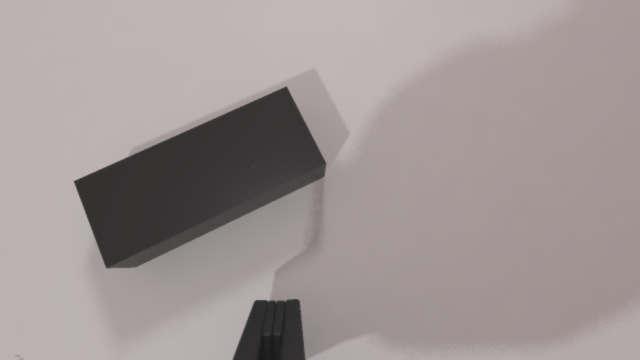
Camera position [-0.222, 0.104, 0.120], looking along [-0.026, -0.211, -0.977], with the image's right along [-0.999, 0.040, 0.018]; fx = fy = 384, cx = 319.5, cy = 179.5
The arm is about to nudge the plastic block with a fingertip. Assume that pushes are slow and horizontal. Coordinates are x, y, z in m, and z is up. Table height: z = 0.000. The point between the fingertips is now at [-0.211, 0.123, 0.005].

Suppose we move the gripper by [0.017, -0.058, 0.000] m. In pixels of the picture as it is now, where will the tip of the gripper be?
[219, 137]

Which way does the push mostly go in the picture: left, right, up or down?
up

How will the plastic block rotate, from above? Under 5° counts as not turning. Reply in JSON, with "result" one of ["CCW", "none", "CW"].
{"result": "CCW"}

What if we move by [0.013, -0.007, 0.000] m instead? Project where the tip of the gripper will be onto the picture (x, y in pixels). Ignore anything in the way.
[230, 308]

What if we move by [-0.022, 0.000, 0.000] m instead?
[357, 331]

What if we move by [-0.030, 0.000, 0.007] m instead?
[389, 332]
